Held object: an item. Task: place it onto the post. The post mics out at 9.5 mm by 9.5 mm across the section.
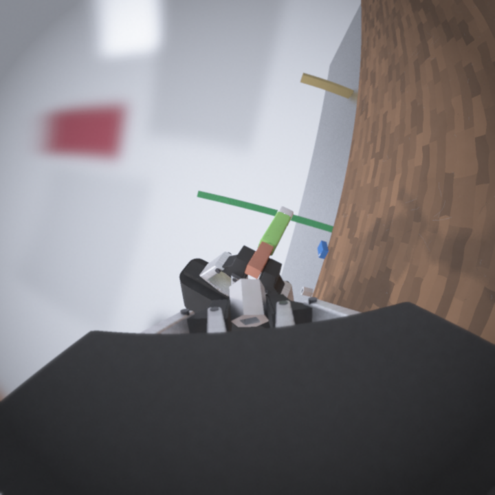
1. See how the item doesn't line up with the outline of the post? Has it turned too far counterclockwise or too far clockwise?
counterclockwise
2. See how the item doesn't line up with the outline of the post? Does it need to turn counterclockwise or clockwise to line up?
clockwise
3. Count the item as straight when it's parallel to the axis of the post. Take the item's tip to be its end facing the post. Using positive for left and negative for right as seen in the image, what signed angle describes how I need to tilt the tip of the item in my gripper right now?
-30°
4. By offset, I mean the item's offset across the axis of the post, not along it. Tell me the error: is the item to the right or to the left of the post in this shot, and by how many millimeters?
To the right, 1.6 millimeters
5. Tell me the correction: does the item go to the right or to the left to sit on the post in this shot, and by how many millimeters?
To the left, 1.6 millimeters
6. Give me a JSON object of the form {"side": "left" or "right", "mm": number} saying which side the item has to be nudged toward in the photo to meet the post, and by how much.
{"side": "left", "mm": 1.6}
